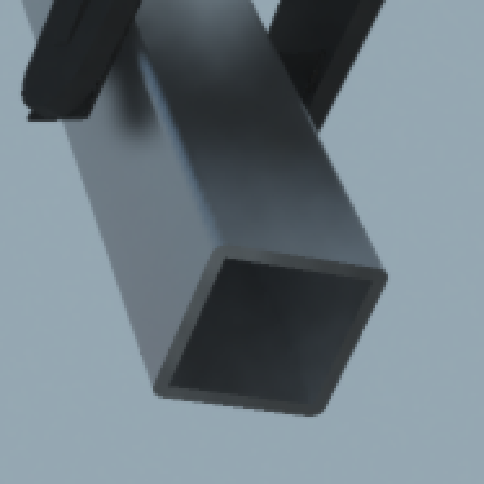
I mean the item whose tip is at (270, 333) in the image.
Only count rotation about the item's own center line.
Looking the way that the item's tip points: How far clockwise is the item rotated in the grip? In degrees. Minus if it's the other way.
20.9
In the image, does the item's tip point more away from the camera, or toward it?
toward
